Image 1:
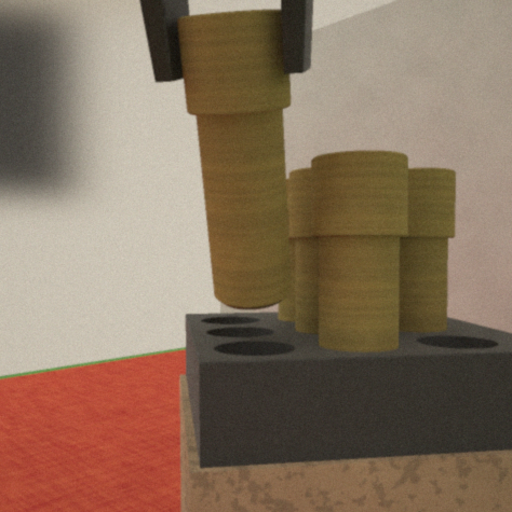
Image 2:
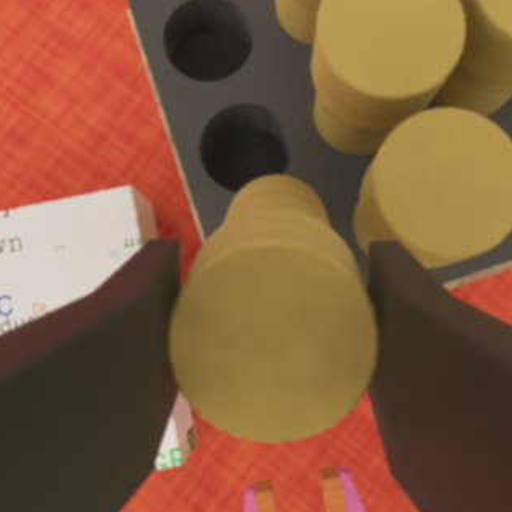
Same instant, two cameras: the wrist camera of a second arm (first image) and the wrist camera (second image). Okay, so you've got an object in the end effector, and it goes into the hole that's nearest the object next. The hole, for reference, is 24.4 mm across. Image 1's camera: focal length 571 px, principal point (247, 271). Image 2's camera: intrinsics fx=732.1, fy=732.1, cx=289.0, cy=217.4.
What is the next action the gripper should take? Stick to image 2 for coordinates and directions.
Tilt the object's rear end 19.5° up in the image, pivoting on its tip. Move the object 2 mm right and 8 mm down in the image. Then guide it straight in.
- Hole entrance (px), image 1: (254, 347)
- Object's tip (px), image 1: (253, 296)
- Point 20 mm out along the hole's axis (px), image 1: (254, 281)
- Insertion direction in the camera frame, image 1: [0.00, 1.00, 0.05]
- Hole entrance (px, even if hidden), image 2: (284, 261)
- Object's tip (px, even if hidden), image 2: (276, 223)
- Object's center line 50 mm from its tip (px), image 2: (275, 281)
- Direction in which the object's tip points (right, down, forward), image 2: [-0.01, -0.20, 0.98]
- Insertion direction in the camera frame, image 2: [-0.02, 0.14, 0.99]
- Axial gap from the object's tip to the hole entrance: 15 mm
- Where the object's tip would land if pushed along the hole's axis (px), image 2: (276, 230)
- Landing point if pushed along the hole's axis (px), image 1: (253, 343)
